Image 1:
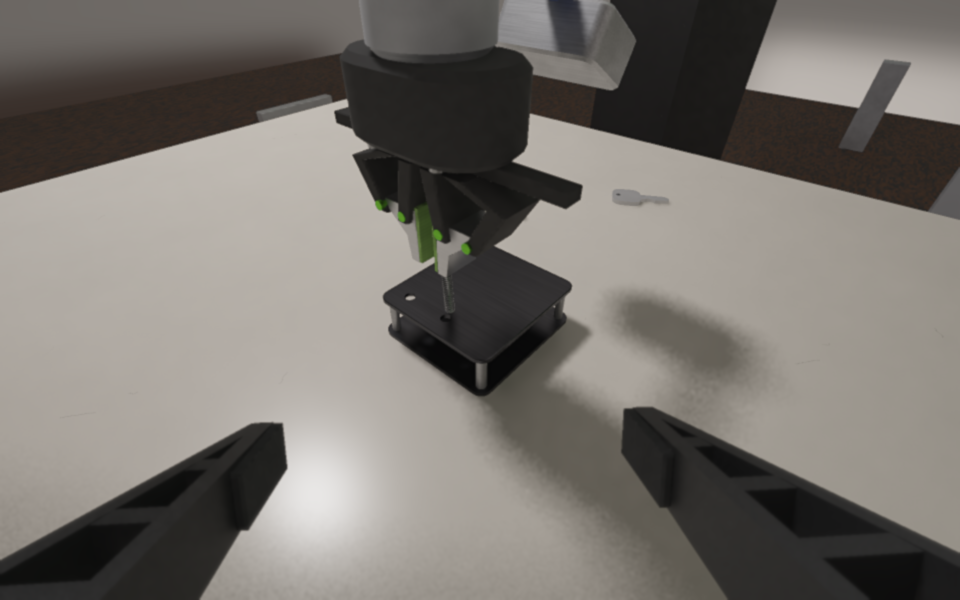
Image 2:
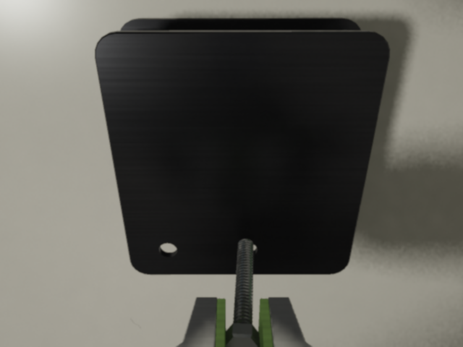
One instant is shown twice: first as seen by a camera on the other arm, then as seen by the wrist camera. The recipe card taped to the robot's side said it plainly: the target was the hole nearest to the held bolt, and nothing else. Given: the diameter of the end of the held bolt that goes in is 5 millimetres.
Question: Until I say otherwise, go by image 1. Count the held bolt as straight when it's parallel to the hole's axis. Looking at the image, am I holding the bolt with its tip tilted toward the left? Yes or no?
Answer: No

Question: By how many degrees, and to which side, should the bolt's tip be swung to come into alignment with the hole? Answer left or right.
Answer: 2 degrees, left

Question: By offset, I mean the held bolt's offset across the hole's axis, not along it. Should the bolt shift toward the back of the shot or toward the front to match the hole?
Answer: Toward the front

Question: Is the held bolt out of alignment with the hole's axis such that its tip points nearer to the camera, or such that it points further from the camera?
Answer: Nearer

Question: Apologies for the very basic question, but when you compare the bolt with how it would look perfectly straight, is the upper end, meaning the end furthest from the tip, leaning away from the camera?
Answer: Yes

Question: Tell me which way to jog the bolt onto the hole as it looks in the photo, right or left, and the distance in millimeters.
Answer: Left, 2 millimeters

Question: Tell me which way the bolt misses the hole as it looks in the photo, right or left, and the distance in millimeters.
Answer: Right, 2 millimeters
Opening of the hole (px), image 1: [445, 318]
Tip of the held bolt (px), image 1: [450, 310]
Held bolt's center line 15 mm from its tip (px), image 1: [447, 286]
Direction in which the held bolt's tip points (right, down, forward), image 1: [0.04, 0.80, 0.60]
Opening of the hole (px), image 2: [248, 250]
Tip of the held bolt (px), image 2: [245, 244]
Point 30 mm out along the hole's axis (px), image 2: [252, 327]
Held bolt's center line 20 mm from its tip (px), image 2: [243, 292]
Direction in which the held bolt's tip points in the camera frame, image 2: [0.06, -0.48, 0.87]
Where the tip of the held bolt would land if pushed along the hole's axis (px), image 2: [245, 240]
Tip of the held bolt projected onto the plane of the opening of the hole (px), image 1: [450, 313]

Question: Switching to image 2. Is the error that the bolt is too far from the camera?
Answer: No
